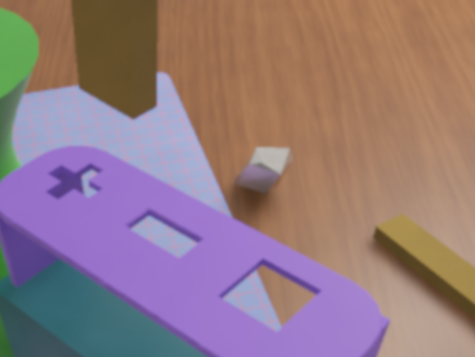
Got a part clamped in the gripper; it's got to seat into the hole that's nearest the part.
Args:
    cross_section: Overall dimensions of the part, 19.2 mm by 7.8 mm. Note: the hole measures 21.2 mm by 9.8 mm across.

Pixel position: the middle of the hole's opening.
(163, 231)
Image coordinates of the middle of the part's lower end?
(117, 99)
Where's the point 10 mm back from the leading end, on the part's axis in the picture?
(115, 57)
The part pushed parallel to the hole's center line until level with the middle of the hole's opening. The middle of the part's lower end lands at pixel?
(129, 233)
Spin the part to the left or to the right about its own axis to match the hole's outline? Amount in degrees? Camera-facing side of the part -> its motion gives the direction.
right, 2°
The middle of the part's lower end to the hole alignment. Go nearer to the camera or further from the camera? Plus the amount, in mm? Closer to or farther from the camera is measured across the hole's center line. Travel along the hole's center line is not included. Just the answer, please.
nearer, 0.6 mm
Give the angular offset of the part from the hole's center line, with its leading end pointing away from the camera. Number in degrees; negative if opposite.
1
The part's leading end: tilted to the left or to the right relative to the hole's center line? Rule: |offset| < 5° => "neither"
neither
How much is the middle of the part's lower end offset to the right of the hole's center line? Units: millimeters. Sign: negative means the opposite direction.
-9.9
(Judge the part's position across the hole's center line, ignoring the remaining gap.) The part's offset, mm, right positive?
-9.9 mm
